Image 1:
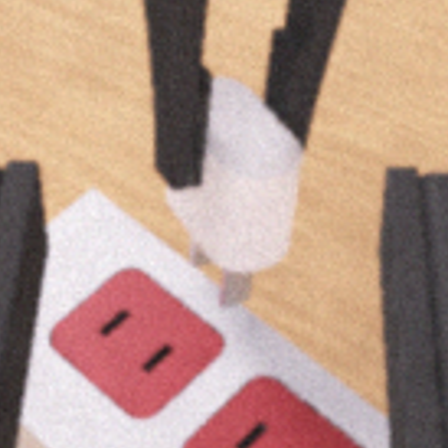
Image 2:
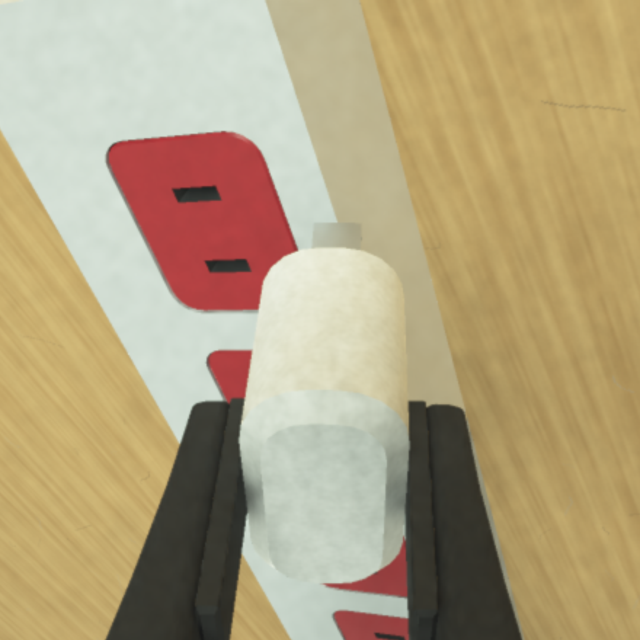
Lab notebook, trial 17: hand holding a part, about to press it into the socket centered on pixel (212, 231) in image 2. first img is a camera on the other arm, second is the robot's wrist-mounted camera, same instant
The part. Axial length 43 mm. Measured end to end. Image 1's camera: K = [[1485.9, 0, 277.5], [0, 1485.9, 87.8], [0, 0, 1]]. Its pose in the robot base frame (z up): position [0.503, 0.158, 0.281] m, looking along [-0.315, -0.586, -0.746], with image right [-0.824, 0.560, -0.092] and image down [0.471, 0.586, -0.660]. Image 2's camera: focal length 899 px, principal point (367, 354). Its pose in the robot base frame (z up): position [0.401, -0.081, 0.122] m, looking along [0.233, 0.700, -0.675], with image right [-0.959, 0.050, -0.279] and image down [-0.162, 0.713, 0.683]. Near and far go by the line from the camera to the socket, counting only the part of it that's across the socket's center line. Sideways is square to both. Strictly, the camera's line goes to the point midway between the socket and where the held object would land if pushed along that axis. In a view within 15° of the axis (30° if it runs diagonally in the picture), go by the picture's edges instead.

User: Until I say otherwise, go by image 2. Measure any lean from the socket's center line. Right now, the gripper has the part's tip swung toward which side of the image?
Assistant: Left

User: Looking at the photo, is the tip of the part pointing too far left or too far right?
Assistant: It's pointing too far left.

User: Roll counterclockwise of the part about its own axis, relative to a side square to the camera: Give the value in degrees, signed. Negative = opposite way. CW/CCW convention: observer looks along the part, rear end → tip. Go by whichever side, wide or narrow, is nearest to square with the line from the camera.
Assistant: 3

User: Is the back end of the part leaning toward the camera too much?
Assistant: Yes

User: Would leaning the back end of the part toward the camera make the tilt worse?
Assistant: Yes

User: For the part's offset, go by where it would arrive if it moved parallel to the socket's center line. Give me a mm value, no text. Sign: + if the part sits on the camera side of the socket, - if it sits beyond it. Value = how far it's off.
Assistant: 10

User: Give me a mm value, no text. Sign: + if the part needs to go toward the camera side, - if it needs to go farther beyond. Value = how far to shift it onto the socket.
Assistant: -10

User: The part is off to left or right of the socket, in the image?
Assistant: Right

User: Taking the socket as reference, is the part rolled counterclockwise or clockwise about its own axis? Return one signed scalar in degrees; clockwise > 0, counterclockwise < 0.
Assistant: 15

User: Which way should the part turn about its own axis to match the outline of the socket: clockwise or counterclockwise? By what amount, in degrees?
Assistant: Counterclockwise, 15°
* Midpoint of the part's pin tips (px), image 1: (218, 283)
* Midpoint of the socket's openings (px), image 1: (135, 340)
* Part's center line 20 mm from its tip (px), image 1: (227, 210)
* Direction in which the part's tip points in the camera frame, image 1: [-0.11, 0.79, 0.60]
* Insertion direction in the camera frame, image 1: [0.09, 0.66, 0.75]
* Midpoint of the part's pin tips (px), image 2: (338, 264)
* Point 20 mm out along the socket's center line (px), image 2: (151, 322)
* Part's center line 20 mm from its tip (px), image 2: (332, 361)
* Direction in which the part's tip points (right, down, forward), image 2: [0.01, -0.66, 0.75]
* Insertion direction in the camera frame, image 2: [0.28, -0.68, 0.68]
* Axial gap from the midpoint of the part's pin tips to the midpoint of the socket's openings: 3 mm
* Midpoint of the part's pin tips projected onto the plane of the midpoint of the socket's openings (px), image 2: (343, 252)
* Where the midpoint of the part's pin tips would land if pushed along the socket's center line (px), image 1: (220, 290)
